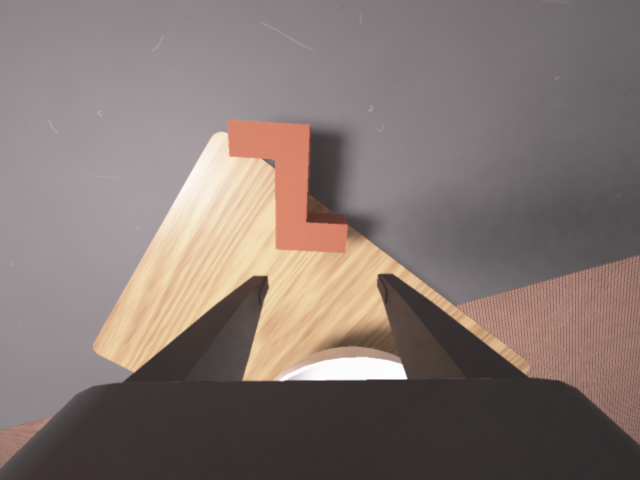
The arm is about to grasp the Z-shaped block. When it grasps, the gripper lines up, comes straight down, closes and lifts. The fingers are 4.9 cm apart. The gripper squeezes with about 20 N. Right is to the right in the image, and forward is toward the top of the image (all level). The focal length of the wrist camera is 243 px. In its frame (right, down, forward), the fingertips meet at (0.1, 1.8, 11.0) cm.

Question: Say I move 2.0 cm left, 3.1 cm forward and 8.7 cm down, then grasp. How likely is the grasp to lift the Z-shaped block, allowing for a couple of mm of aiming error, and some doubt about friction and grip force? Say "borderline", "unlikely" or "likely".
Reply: likely

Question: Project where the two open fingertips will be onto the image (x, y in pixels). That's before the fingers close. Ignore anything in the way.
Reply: (263, 187) and (328, 186)

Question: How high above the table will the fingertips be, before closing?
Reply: 0.9 cm
